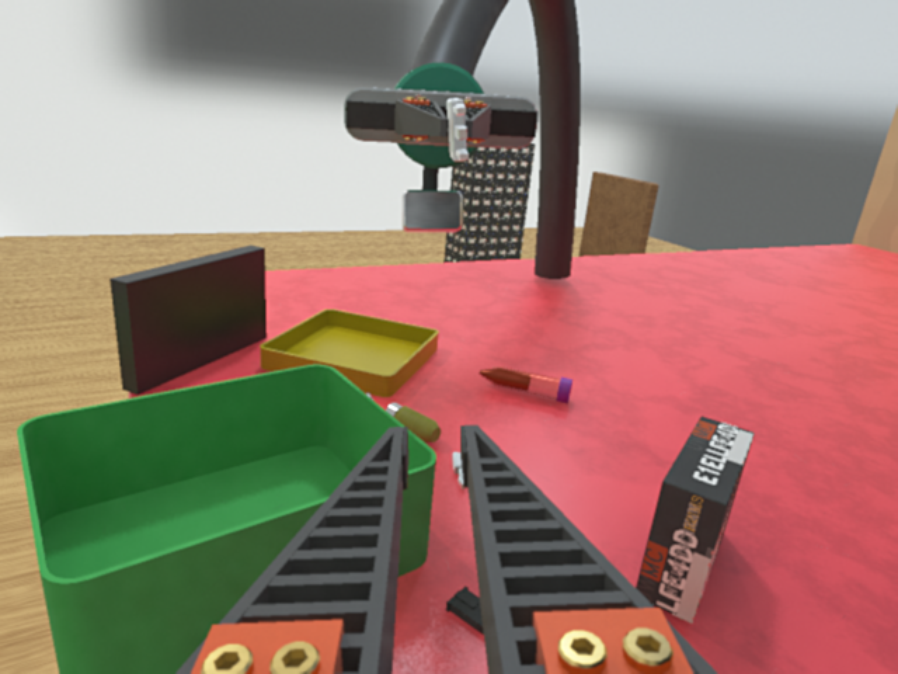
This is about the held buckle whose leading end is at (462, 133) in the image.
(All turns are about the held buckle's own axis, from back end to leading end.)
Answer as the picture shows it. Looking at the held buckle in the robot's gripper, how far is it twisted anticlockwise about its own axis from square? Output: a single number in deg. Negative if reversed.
7
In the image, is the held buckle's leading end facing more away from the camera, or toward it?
toward
